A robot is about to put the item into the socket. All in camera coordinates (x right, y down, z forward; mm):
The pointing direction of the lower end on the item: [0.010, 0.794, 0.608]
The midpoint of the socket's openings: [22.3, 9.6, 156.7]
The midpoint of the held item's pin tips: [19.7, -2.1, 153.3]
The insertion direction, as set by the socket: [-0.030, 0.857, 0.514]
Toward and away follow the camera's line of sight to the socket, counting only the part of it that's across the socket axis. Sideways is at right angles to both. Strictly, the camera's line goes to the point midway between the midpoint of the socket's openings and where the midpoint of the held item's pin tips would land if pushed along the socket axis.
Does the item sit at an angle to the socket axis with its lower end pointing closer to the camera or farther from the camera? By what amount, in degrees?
farther, 7 degrees
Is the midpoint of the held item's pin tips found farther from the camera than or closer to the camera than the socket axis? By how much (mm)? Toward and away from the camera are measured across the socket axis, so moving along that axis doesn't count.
farther, 2.5 mm
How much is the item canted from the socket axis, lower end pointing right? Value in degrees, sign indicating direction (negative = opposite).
1
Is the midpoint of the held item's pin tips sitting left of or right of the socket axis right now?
left
